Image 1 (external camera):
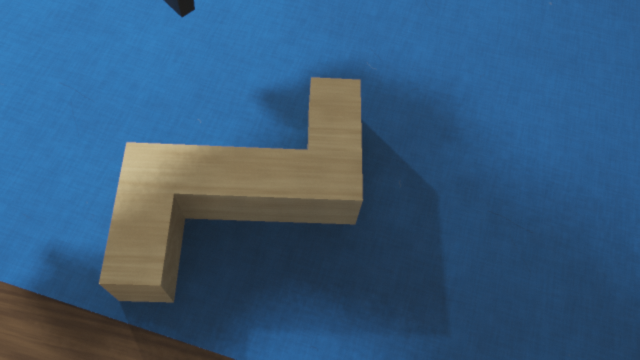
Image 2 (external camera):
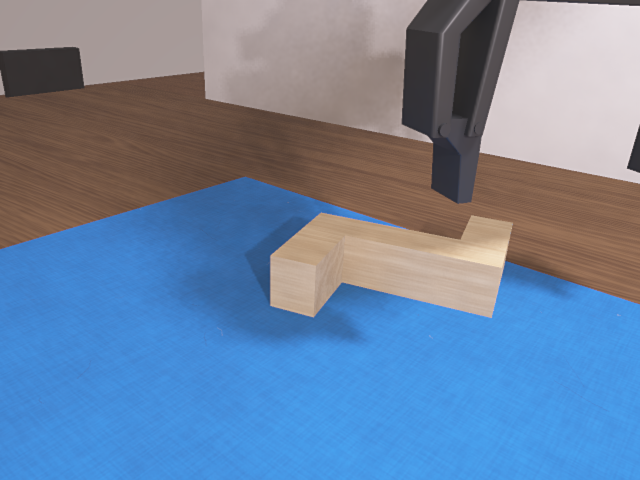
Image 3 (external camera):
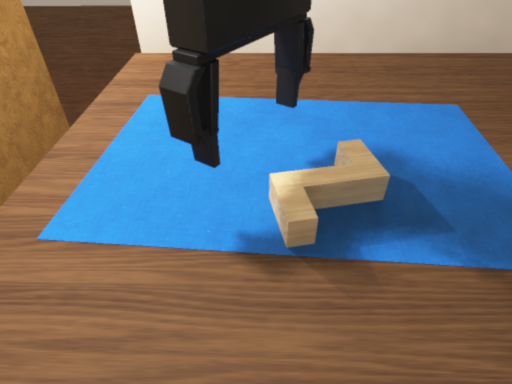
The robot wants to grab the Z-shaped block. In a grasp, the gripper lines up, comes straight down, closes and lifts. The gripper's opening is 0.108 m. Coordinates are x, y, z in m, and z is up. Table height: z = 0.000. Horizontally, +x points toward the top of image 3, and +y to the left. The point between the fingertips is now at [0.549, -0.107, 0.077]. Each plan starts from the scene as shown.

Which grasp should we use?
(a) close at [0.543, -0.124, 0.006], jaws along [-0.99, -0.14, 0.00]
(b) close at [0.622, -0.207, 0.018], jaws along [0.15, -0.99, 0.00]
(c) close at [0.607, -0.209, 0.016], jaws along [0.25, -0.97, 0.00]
(c)

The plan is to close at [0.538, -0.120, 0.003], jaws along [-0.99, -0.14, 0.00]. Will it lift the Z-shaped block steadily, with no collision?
No.

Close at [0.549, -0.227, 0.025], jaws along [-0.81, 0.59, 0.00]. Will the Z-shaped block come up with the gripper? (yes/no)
no

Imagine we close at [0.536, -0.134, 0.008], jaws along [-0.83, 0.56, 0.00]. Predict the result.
It slips out as the fingers close.

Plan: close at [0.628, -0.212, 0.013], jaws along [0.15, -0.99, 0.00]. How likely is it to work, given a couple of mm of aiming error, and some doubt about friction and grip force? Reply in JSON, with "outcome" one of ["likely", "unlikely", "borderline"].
{"outcome": "unlikely"}

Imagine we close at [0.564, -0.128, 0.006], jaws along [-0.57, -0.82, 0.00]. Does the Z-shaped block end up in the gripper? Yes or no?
No

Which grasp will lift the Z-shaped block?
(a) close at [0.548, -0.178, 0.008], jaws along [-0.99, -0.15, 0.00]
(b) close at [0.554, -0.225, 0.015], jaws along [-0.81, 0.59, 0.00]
(a)

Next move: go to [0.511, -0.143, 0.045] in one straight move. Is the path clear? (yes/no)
yes
